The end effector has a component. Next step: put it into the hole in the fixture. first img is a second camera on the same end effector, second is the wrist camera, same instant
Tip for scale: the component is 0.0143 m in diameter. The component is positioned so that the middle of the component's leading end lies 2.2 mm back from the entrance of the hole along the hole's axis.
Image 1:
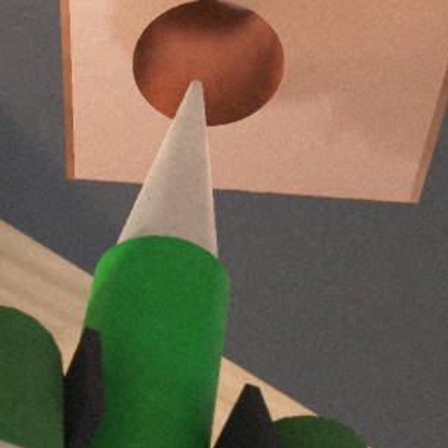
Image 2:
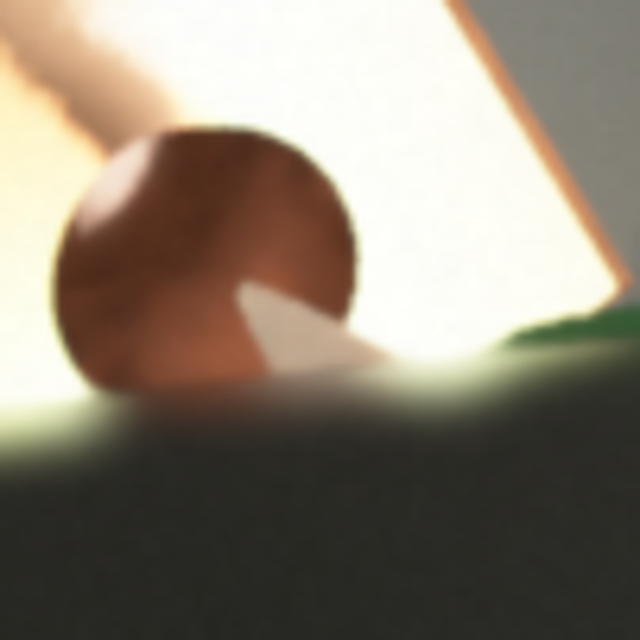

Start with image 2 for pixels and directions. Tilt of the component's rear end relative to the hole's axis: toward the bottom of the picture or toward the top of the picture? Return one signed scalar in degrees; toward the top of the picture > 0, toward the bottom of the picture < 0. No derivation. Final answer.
0
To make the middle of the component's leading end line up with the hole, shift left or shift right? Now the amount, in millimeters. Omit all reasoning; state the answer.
2 mm left
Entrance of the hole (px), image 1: x=206, y=66
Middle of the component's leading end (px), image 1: x=196, y=85
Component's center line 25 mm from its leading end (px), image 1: x=171, y=224
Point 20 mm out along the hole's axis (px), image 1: x=188, y=173
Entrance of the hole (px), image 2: x=209, y=281
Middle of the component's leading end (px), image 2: x=249, y=295
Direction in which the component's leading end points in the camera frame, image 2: [-0.48, -0.49, 0.72]
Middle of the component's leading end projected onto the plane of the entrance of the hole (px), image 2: x=235, y=281
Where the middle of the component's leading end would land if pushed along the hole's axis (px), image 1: x=198, y=74
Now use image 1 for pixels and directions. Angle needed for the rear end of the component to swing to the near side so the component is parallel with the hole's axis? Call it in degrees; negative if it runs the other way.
0
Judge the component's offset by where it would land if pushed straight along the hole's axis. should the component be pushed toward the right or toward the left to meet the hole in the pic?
toward the right
